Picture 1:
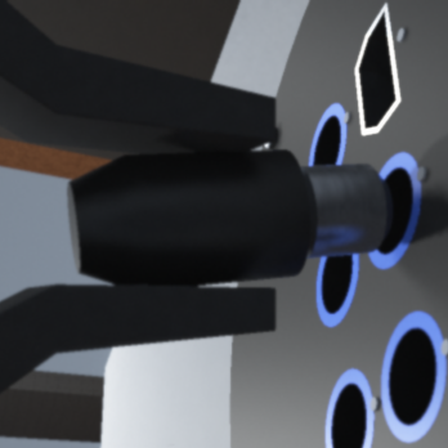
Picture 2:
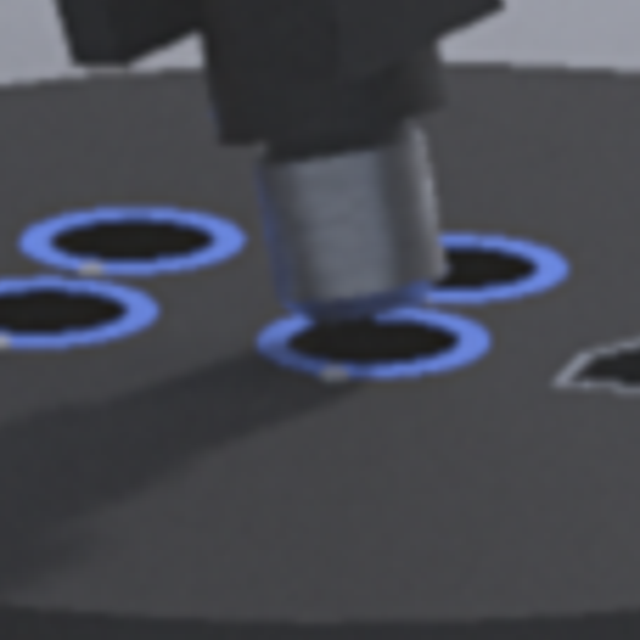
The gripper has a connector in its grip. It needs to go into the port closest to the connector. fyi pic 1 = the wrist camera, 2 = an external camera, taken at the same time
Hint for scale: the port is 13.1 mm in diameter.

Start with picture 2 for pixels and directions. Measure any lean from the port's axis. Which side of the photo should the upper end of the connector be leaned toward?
The right.

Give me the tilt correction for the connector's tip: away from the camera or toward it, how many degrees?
Away from the camera, 10°

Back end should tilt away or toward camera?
toward

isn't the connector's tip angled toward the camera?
yes
